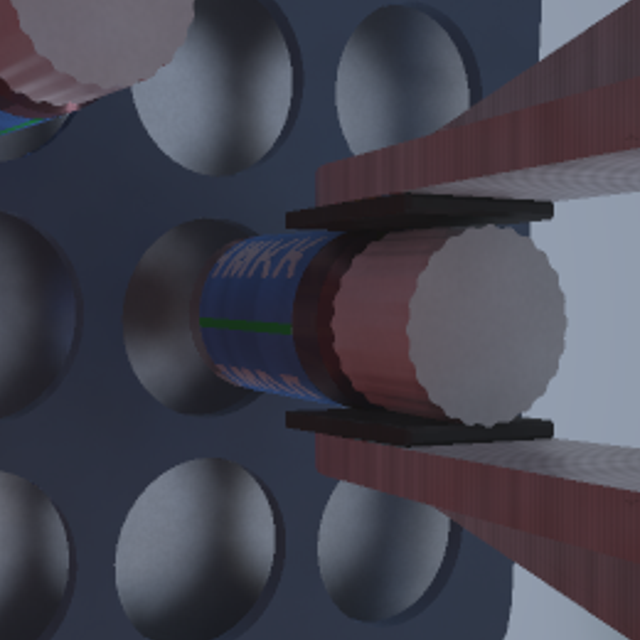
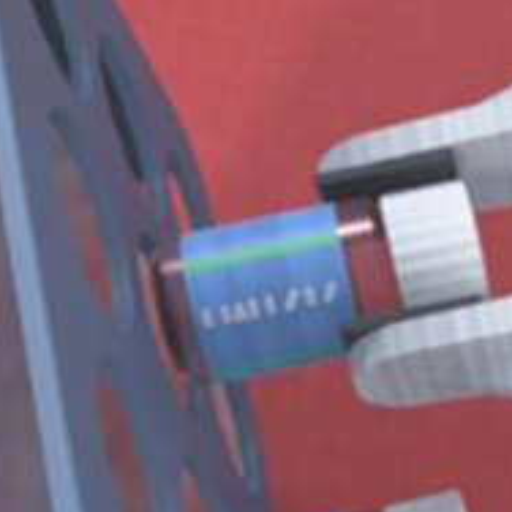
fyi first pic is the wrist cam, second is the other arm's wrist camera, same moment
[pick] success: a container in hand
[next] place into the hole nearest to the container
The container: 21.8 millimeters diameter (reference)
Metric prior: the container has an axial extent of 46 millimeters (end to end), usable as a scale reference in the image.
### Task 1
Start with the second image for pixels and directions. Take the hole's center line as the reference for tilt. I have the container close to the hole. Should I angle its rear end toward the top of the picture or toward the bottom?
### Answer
Top
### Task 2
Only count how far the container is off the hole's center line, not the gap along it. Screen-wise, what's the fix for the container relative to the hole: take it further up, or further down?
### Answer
Take it further down on the screen.
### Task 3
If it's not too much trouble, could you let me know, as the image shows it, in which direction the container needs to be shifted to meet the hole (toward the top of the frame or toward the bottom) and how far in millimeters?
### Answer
Toward the bottom of the frame, 2 mm
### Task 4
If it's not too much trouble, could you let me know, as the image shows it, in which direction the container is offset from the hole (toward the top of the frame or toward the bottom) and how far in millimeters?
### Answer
Toward the top of the frame, 2 mm
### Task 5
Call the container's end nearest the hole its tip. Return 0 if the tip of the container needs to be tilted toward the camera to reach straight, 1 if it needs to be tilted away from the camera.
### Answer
1
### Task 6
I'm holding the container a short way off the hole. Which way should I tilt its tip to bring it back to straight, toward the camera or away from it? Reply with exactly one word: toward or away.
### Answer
away
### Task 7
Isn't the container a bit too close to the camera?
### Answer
Yes
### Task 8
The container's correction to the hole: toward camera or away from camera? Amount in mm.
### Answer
Away from camera, 6 mm.
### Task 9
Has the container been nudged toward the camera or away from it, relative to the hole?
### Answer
Toward it
